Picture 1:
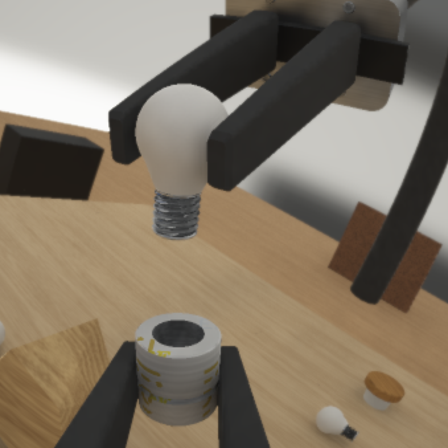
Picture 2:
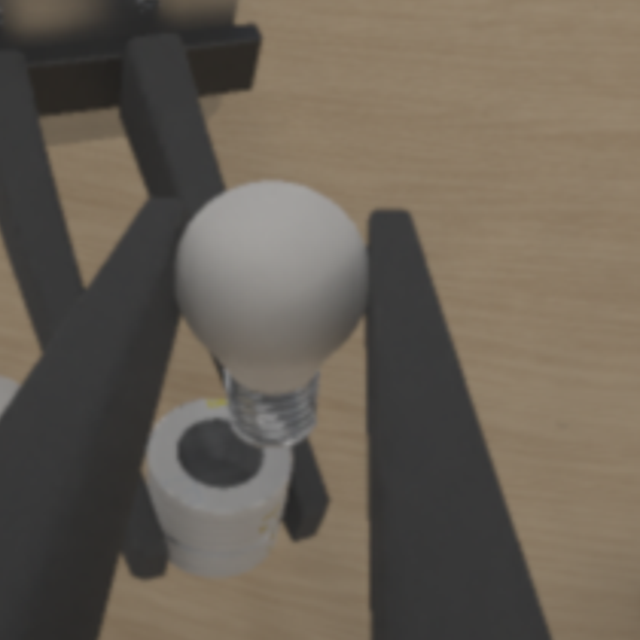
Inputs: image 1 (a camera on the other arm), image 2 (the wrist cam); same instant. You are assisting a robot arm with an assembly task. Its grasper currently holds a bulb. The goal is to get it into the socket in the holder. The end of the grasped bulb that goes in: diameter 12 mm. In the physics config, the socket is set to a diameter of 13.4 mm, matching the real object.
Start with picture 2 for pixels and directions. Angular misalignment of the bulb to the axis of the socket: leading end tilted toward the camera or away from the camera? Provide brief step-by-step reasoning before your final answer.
Leading end at [272, 416]
30 mm back along its center line: [272, 252]
If it were straight, that would be at [298, 263]
The difference has a component of 8.9 px away from the camera
At about 6.15 px/mm, that's 8.9 / 6.15 = 1.4 mm
Its rear end leans asin(1.4 / 30) = 3° that way, so its leading end points toward the camera
Final answer: toward

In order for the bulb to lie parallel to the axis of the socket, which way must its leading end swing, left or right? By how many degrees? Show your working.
Leading end at [272, 416]
30 mm back along its center line: [272, 252]
If it were straight, that would be at [298, 263]
The difference has a component of 26.9 px left
At about 8.83 px/mm, that's 26.9 / 8.83 = 3.0 mm
Its rear end leans asin(3.0 / 30) = 6° that way, so its leading end points right
Final answer: 6° left

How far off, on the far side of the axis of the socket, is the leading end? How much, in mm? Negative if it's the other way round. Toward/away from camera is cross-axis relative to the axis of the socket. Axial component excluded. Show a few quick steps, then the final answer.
Picture 2: leading end at [272, 416], socket at [220, 452]
Picture 1: leading end at [174, 231], socket at [178, 332]
Let g be the gap along the axis, d the offset away from picture 2's camera, and s the offset to the right in picture 2
s ≈ 6.5 mm
In picture 2 it looks 5.8 mm out along the axis: 0.56 g + 0.83 d - 0.03 s = 5.8
In picture 1 it looks 25.7 mm out along the axis: 0.85 g - 0.45 d + 0.27 s = 25.7
Solving: g = 23.6 mm, d = -8.7 mm
Final answer: -8.7
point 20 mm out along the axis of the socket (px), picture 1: [179, 260]
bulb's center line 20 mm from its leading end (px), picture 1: [181, 155]
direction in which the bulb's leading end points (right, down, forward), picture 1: [-0.11, 0.92, 0.37]
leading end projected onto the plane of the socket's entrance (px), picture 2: [257, 504]
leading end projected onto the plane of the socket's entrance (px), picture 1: [174, 312]
